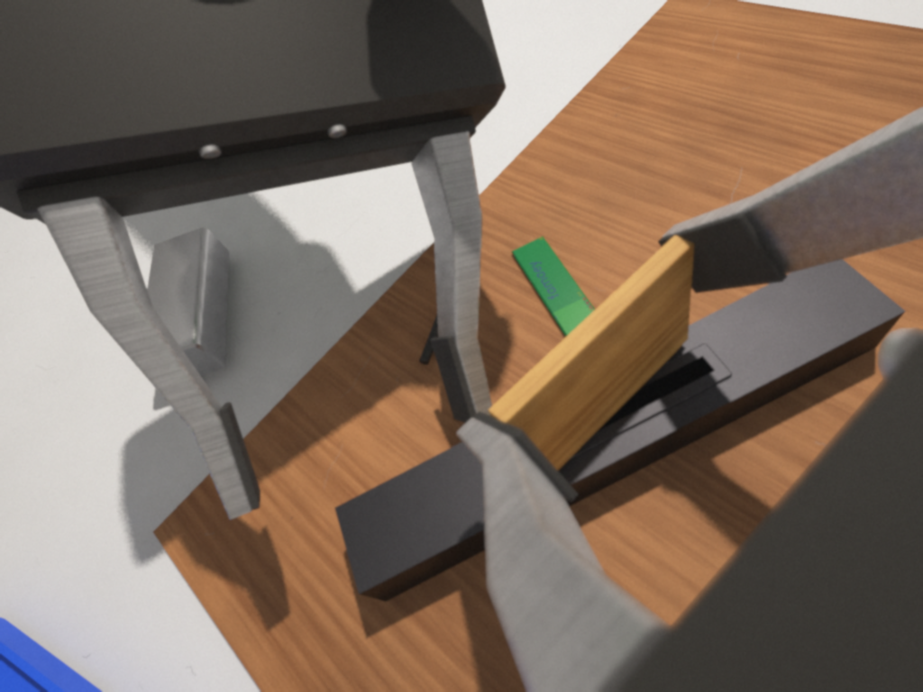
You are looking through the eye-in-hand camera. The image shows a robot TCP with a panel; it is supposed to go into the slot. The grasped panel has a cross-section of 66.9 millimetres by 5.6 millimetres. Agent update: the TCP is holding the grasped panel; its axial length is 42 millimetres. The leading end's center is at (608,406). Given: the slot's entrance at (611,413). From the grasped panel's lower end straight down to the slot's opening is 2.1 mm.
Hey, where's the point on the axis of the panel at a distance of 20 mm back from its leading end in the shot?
(602,371)

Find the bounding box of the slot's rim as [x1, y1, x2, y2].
[508, 355, 715, 472]

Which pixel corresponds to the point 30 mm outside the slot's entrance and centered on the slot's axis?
(610,367)

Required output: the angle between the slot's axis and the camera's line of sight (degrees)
23.1

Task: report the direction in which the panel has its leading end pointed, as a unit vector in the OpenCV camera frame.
[0.29, 0.57, 0.77]

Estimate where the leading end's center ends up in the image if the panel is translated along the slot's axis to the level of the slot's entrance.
(608,409)

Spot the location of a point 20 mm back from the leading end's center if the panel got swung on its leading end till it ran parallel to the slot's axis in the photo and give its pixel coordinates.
(607,376)

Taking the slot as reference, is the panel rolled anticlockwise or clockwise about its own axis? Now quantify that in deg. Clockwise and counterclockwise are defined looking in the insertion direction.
18.1 degrees anticlockwise

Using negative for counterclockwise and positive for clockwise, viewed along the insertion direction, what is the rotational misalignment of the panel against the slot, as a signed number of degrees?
-18.1°

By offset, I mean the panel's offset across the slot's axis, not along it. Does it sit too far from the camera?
Yes.

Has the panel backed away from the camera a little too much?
Yes

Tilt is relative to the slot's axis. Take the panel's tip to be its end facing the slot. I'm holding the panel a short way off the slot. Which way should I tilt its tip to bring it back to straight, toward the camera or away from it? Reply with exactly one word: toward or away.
away

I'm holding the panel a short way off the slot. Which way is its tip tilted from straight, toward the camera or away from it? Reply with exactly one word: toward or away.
toward

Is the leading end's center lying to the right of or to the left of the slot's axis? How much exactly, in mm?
1 mm left

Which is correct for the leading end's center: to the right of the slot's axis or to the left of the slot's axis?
Left

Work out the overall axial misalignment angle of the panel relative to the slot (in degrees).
5.8
